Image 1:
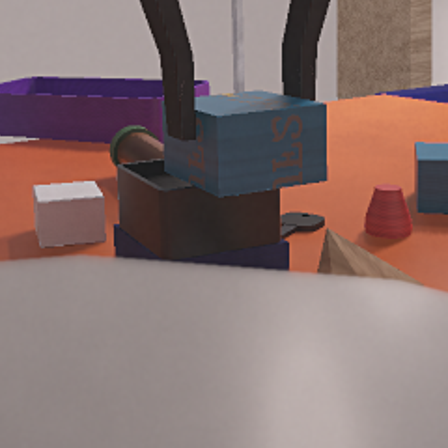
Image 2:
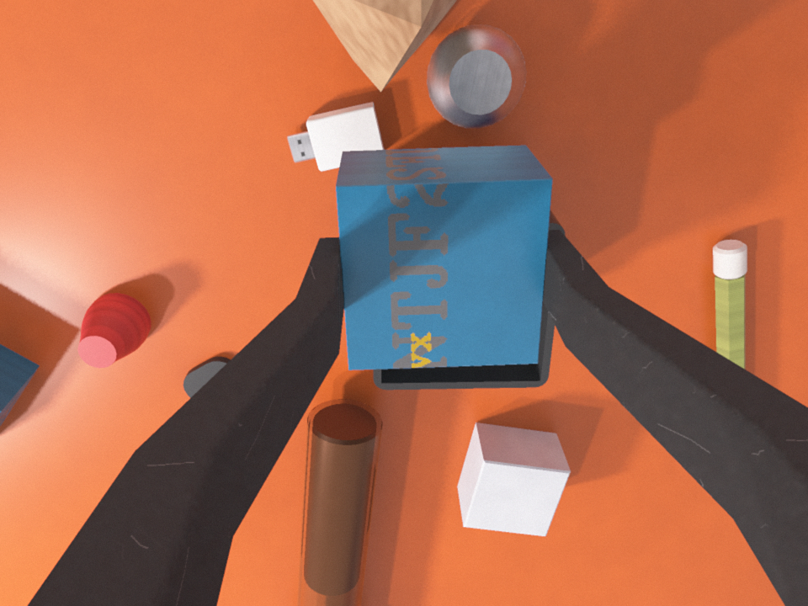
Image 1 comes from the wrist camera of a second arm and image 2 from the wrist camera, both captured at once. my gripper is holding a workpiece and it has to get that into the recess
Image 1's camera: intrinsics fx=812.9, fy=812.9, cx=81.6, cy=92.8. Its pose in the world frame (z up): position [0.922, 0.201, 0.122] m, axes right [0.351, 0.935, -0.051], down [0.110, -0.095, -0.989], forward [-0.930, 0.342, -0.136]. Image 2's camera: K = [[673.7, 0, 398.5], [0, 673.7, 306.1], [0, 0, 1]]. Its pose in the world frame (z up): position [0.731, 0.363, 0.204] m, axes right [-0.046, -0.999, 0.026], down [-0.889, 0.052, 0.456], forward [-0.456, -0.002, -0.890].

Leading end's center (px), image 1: [242, 176]
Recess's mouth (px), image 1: [194, 169]
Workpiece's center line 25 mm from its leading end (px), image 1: [240, 108]
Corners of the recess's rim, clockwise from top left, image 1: [120, 165], [219, 152], [275, 174], [165, 189]
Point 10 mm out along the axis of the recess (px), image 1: [193, 144]
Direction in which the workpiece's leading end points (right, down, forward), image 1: [0.05, 0.99, 0.14]
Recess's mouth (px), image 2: [464, 311]
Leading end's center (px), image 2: [434, 234]
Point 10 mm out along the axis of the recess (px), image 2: [469, 330]
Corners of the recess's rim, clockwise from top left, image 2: [378, 233], [557, 231], [540, 381], [381, 383]
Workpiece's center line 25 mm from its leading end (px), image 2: [443, 276]
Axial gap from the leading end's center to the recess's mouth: 1 mm
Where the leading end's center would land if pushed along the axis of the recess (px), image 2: [434, 232]
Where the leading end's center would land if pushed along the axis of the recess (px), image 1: [242, 179]
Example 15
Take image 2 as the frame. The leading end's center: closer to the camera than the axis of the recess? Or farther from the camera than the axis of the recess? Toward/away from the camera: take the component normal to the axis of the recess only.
Closer
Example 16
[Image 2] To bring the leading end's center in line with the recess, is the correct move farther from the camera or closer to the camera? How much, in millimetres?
Farther, 23 mm
